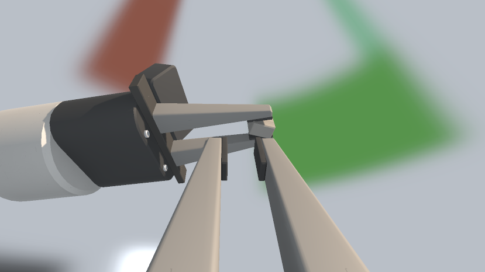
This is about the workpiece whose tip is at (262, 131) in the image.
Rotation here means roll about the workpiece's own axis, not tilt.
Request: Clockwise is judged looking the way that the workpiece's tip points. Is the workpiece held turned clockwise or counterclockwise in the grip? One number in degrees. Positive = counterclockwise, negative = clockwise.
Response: 24
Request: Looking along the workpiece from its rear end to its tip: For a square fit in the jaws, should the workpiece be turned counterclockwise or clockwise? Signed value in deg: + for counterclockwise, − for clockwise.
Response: -24
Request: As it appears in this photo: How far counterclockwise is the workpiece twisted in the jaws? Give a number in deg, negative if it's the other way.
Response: -24
